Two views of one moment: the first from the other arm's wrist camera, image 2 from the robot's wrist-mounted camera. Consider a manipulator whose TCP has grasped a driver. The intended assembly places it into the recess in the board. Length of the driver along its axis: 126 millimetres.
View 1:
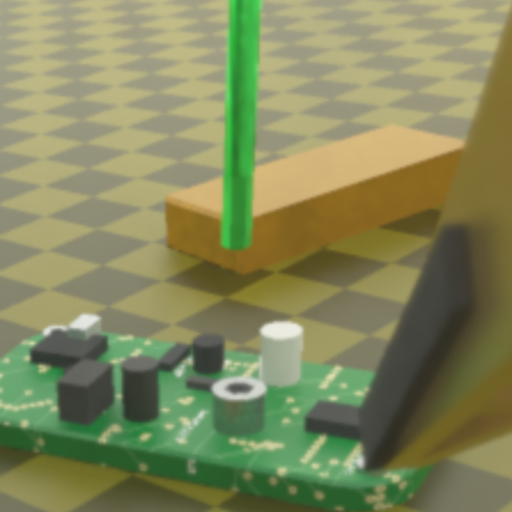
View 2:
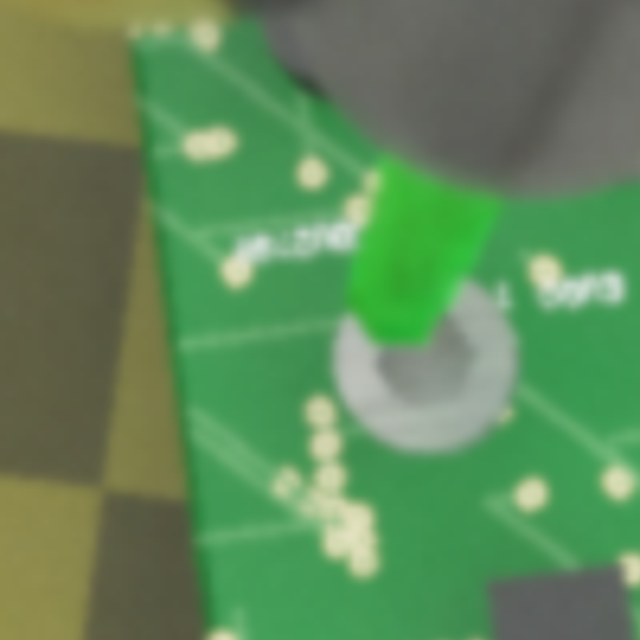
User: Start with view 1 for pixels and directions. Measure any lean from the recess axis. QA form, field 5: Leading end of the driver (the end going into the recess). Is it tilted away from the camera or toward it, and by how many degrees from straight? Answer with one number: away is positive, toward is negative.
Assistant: -6°
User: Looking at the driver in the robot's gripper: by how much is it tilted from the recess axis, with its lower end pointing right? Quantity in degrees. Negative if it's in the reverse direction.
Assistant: -1
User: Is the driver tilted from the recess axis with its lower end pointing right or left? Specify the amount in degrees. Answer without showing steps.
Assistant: left, 1 degree
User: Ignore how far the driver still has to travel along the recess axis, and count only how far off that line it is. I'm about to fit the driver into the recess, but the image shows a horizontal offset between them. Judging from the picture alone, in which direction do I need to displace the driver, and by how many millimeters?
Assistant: Right, 0.8 mm.
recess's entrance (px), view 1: (239, 388)
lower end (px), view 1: (236, 247)
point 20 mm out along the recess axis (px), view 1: (241, 258)
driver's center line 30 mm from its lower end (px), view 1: (244, 15)
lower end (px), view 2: (396, 300)
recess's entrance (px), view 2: (425, 359)
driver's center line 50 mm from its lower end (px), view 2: (465, 119)
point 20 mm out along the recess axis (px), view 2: (400, 324)
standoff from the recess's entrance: 21.5 mm
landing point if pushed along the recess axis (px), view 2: (423, 340)
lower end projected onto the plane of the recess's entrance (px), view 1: (234, 387)
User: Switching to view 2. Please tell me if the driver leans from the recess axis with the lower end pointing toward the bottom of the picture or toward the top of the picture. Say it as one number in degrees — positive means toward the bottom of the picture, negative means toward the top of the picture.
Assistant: 2
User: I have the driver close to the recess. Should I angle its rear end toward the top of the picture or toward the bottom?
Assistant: Bottom
